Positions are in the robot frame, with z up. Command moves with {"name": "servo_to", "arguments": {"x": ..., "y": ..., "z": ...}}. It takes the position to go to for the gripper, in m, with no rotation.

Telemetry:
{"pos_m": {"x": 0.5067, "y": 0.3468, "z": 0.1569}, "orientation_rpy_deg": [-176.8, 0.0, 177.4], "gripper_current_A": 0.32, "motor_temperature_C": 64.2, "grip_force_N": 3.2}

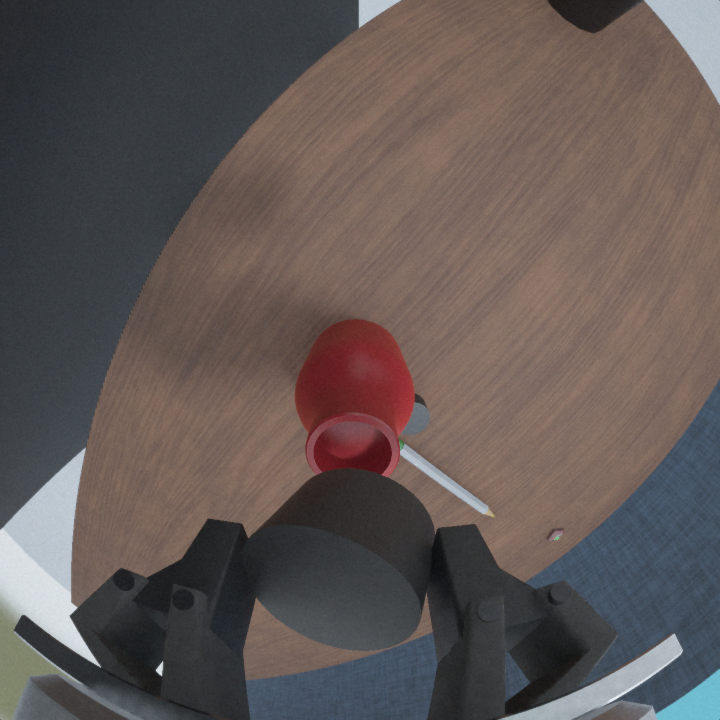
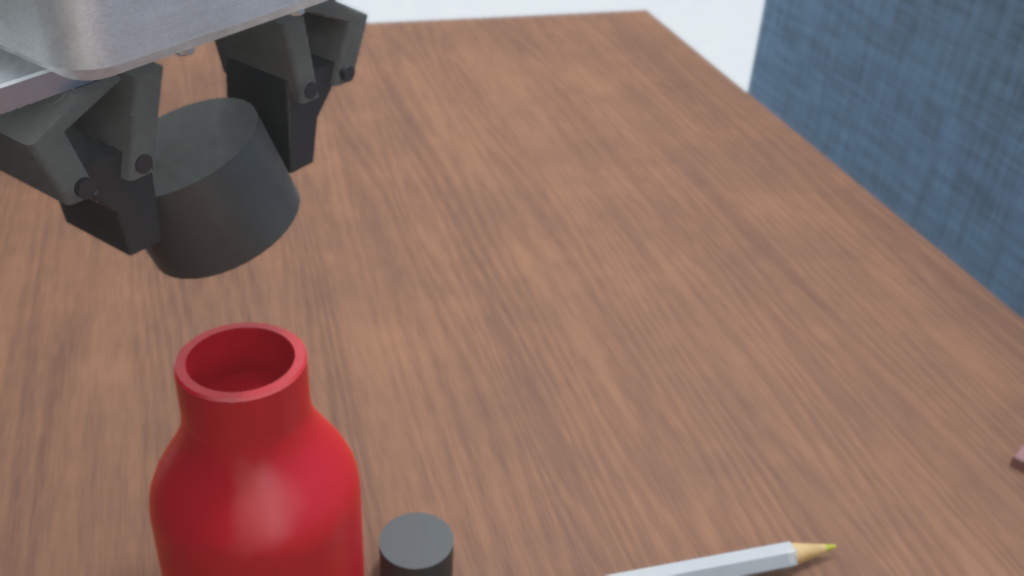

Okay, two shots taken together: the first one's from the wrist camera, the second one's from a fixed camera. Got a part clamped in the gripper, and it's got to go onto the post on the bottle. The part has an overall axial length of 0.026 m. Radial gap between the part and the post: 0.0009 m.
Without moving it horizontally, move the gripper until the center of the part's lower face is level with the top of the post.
{"name": "servo_to", "arguments": {"x": 0.5067, "y": 0.3468, "z": 0.1152}}
